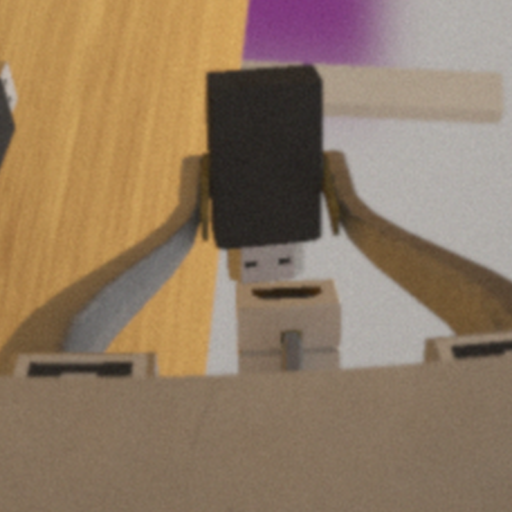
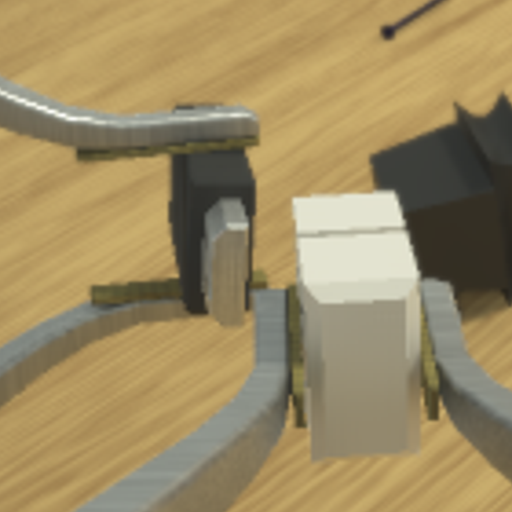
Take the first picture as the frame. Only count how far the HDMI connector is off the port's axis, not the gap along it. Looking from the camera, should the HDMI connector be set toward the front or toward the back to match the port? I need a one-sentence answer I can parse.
It should be set toward the back.
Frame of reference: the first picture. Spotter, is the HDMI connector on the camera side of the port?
Yes
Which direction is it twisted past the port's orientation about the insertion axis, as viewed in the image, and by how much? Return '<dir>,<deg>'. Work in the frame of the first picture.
counterclockwise,6.1
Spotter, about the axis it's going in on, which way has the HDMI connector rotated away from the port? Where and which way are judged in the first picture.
Counterclockwise
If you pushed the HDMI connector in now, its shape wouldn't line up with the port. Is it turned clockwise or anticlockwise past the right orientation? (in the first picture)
It's turned anticlockwise past it.
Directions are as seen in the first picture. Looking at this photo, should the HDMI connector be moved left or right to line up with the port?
It should be moved right.
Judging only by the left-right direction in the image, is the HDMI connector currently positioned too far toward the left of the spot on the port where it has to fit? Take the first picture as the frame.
Yes
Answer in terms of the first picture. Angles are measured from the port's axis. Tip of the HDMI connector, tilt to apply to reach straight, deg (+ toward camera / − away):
5.9°
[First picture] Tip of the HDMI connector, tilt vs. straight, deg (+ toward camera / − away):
-5.9°
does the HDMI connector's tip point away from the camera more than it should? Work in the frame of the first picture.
yes
